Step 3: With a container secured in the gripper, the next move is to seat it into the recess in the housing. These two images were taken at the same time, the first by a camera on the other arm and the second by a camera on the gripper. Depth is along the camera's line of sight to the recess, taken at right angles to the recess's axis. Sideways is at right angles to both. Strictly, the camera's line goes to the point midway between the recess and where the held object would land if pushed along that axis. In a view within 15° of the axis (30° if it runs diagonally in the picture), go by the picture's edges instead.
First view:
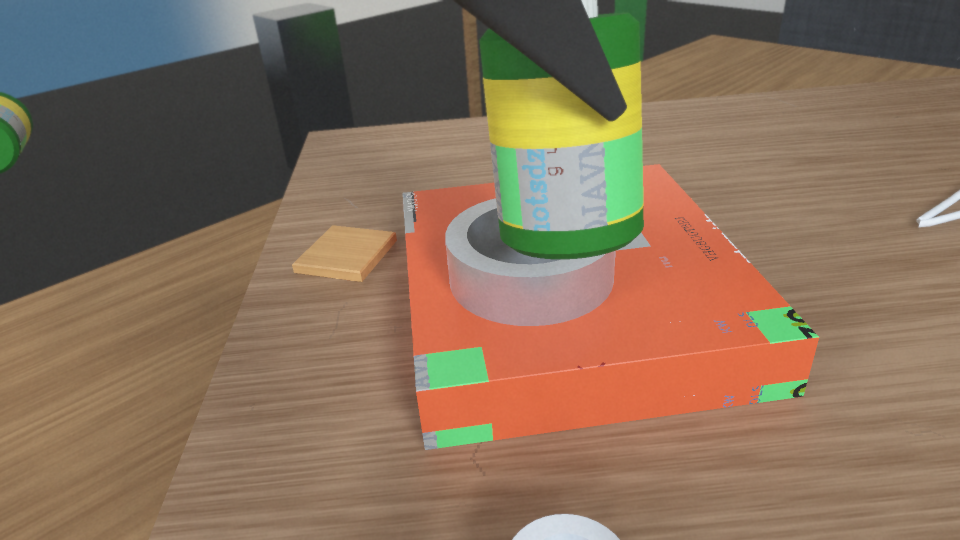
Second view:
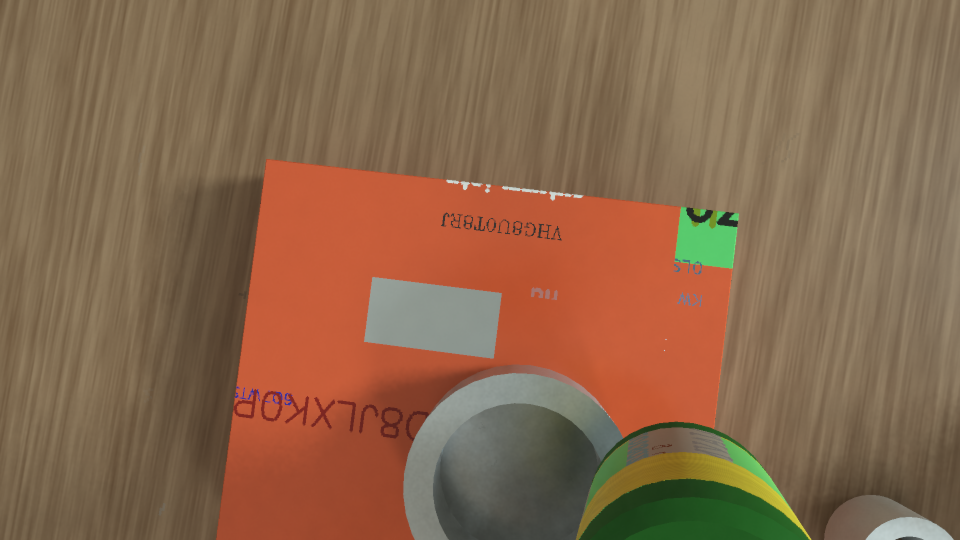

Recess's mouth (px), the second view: [519, 490]
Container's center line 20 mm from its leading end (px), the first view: [565, 152]
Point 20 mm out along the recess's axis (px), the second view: [519, 525]
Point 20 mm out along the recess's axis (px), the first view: [528, 164]
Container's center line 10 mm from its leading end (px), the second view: [684, 531]
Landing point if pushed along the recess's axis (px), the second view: [664, 488]
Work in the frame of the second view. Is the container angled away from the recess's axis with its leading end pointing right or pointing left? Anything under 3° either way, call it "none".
Right
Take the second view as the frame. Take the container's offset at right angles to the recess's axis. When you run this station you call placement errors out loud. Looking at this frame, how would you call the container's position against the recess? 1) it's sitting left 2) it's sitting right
2
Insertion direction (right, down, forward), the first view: [0.06, 0.84, 0.53]
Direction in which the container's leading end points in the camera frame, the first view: [0.11, 0.92, 0.36]
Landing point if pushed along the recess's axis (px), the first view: [570, 284]
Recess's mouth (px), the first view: [529, 230]
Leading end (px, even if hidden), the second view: [681, 511]
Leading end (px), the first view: [571, 236]
